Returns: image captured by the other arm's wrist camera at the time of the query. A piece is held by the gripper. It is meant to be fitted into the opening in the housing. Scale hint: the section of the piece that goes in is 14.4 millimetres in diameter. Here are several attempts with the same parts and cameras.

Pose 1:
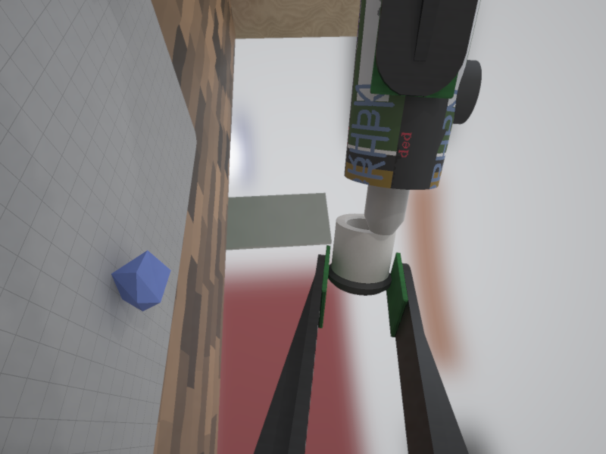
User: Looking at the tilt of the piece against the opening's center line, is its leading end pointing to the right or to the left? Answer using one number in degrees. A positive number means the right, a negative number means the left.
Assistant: 0
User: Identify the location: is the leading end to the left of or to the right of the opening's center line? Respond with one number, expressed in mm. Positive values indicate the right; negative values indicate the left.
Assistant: +6.2
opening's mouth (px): (366, 222)

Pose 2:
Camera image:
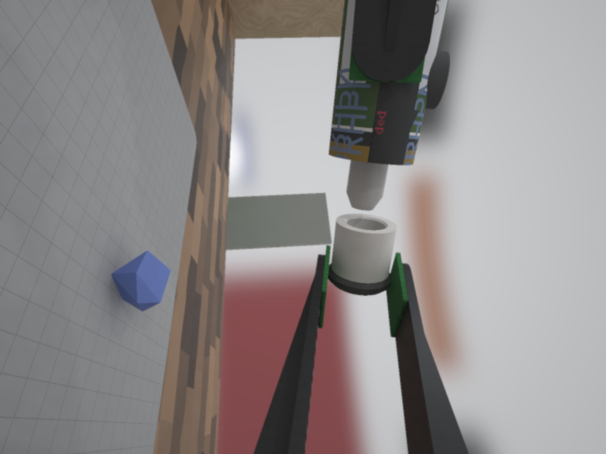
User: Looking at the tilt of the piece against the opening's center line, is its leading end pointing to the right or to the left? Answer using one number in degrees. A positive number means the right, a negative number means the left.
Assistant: -1
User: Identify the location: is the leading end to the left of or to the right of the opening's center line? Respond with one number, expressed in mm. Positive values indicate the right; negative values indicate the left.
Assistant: -2.3
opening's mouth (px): (366, 222)

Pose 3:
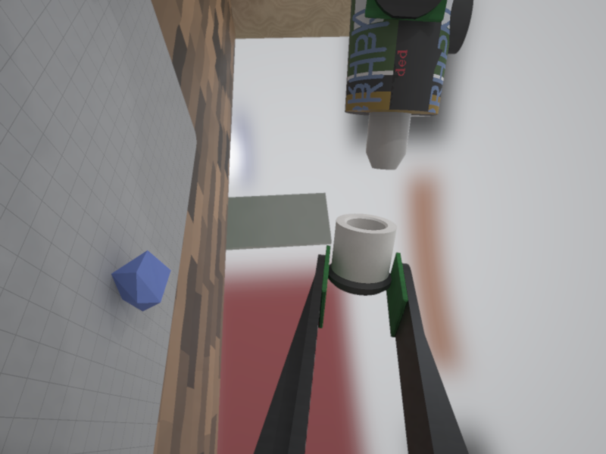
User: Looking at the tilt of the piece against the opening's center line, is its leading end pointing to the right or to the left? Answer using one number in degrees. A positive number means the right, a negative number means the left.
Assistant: +2
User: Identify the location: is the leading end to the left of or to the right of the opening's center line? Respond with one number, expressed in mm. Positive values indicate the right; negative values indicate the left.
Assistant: +3.7
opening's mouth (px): (366, 222)

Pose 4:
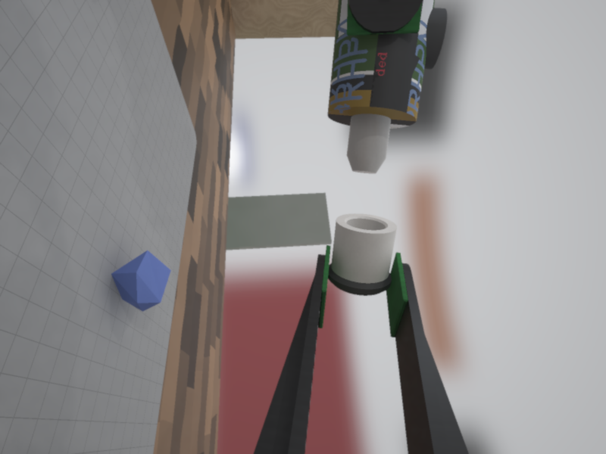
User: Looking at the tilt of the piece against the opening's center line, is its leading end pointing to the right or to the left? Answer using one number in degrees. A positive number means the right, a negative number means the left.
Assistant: +1
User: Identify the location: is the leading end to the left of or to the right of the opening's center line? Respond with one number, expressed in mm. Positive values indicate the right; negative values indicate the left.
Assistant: -3.2
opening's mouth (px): (366, 222)

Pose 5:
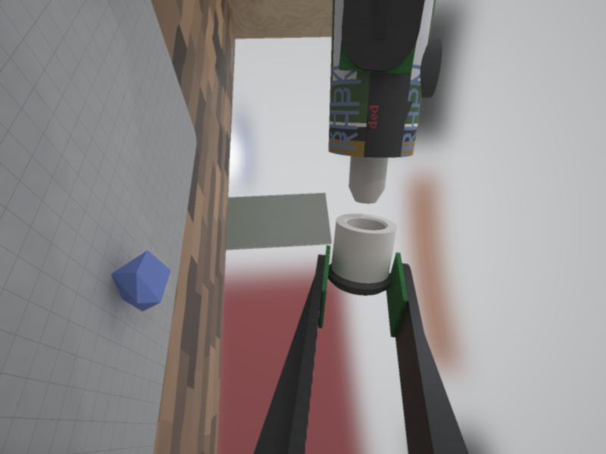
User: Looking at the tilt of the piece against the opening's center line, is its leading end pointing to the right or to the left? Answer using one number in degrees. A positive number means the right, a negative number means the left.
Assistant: +3
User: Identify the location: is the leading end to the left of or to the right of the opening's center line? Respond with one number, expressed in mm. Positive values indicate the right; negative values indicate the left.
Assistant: -1.4
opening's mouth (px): (366, 222)

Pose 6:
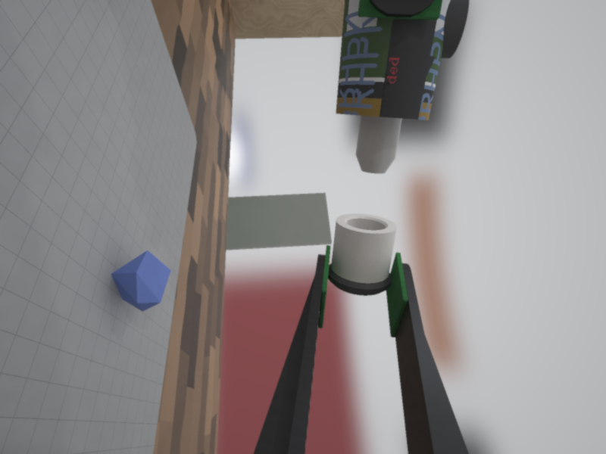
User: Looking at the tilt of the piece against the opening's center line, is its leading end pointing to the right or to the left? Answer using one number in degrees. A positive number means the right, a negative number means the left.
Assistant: 0
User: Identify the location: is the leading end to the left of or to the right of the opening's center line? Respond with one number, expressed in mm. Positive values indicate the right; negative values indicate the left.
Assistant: 0.0
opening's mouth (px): (366, 222)

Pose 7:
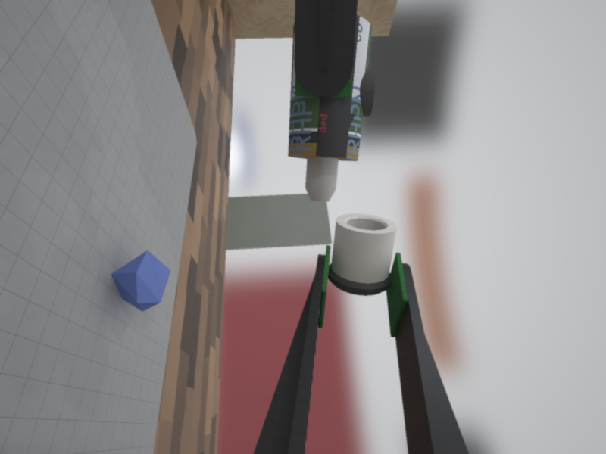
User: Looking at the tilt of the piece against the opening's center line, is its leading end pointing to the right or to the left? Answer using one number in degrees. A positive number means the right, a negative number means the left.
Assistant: +1
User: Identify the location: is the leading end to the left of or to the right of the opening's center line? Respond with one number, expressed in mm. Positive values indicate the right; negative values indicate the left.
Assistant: -20.6
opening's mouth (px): (366, 222)
